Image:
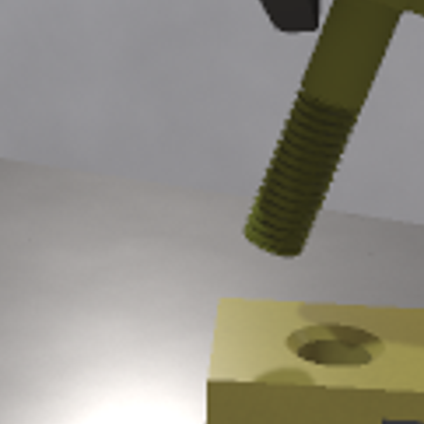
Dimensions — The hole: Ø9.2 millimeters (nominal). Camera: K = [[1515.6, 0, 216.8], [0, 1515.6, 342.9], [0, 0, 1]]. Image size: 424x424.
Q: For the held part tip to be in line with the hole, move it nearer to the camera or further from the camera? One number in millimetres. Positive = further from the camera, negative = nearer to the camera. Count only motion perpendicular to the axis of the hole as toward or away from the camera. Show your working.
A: Tip at (272, 241), hole at (335, 344)
Gap along the axis ≈ 10.8 mm
Pushed straight in, it lands at (267, 323)
Its miss has a component of 17.3 px further from the camera
Scale that way ≈ 3.38 px/mm
Offset = 17.3 / 3.38 = 5.1 mm
=> -5.1

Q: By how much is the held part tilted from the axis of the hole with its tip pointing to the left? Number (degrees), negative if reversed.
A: 18
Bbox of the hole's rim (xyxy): [297, 329, 373, 361]
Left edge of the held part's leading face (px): (242, 231)
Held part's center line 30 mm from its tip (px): (365, 12)
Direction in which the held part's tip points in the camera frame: [-0.33, 0.83, 0.44]
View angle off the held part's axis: 68°
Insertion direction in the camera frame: [-0.04, 0.91, 0.42]
